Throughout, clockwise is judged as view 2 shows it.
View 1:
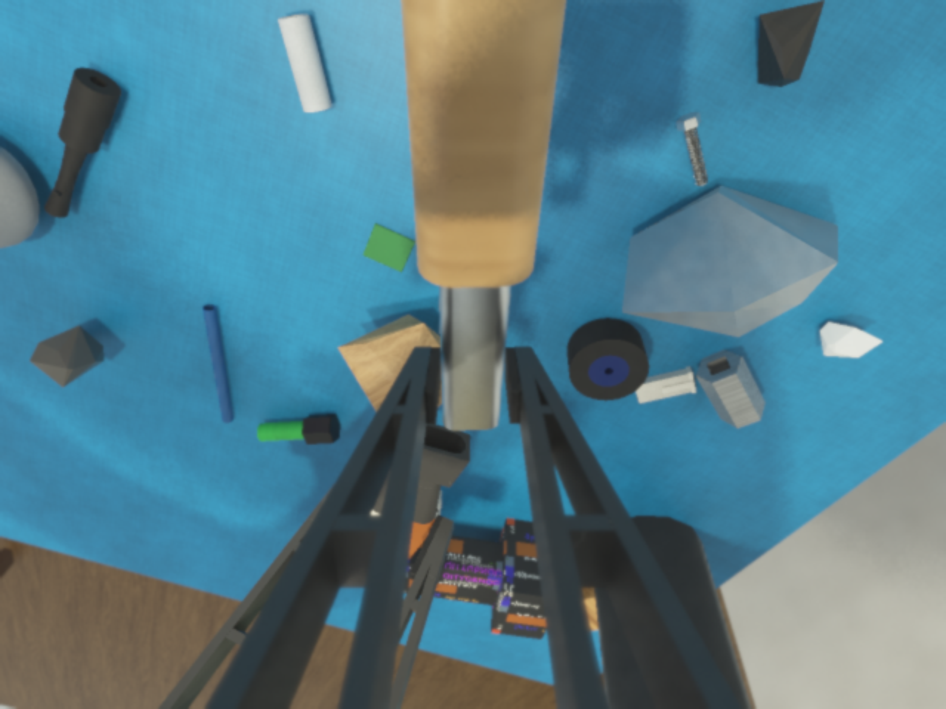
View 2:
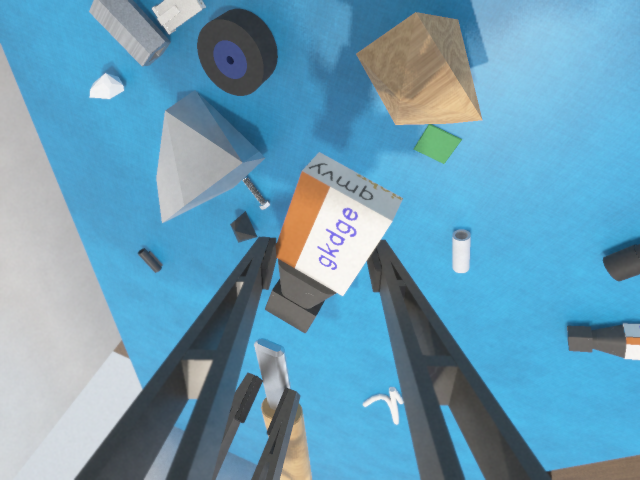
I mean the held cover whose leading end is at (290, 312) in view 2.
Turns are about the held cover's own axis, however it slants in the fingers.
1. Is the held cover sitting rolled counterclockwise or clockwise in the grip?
Clockwise
